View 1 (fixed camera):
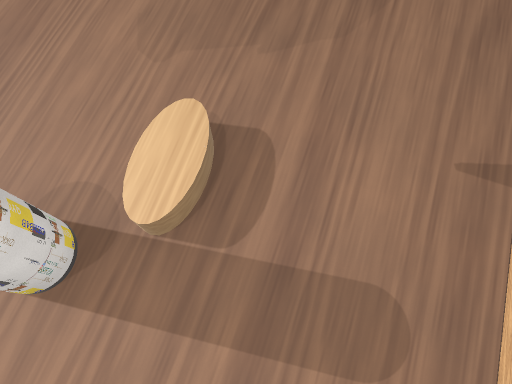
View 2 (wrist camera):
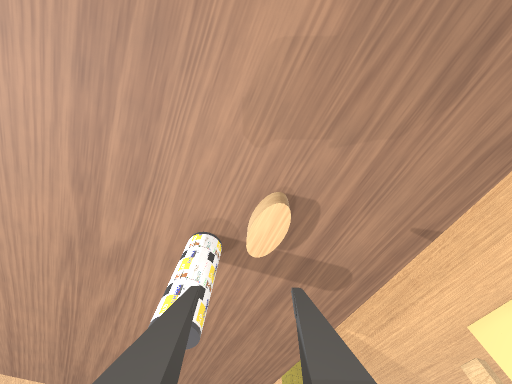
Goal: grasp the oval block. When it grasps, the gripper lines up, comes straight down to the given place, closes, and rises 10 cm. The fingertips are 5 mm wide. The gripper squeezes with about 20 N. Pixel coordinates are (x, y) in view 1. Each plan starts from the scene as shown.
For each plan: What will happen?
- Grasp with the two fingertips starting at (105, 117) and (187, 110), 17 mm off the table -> A finger hits the oval block on the way in.
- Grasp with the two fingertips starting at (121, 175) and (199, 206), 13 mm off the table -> It's held firmly, and lifts cleanly.
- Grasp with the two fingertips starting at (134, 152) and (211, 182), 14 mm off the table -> It's held firmly, and lifts cleanly.
